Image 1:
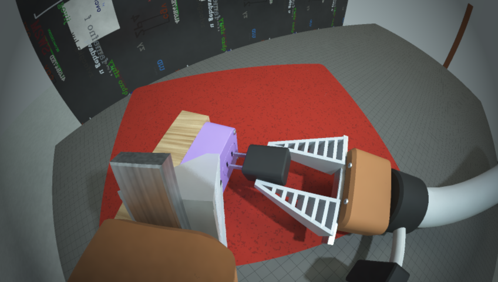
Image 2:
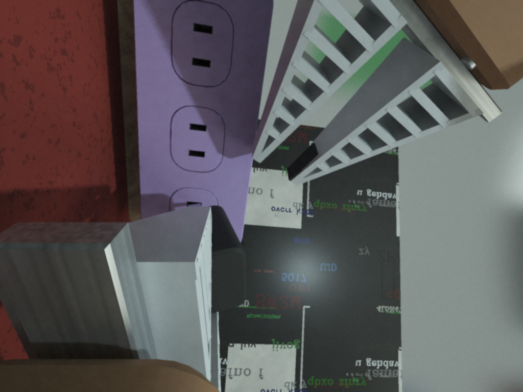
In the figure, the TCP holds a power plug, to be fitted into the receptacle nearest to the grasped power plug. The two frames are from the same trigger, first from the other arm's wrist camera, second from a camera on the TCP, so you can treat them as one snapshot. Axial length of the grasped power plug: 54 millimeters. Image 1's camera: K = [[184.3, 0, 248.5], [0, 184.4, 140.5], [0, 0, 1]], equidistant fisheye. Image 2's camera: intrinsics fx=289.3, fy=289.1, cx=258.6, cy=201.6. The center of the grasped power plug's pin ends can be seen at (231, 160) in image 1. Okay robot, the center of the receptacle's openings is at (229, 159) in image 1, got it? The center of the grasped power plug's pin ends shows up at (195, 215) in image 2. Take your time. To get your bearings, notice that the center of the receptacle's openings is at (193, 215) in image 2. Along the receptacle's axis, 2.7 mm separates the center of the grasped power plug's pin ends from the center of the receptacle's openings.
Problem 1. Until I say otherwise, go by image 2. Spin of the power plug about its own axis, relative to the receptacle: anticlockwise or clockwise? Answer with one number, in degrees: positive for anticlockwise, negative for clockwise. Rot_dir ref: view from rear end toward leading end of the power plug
8.0
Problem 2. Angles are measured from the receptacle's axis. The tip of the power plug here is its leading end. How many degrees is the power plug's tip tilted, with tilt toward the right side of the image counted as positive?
-14.4°
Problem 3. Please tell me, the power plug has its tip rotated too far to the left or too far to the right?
Too far to the left.
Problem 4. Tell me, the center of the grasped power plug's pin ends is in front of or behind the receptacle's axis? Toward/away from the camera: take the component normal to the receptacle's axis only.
In front
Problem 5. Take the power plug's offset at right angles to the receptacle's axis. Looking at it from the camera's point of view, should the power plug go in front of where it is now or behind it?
behind
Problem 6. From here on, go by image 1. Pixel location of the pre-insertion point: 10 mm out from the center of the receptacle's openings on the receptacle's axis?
(239, 161)
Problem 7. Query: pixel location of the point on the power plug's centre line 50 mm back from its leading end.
(283, 166)
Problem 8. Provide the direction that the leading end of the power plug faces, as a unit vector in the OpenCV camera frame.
[-0.92, -0.08, 0.39]
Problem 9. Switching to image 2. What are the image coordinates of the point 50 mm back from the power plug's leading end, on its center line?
(214, 278)
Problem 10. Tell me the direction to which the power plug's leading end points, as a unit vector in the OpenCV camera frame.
[-0.33, -0.44, 0.84]
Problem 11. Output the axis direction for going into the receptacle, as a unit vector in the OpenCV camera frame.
[-0.09, -0.43, 0.90]
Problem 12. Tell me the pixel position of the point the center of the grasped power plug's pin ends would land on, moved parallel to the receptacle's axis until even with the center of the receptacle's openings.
(195, 213)
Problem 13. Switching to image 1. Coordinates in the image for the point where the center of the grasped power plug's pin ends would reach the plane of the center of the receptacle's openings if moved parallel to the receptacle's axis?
(229, 159)
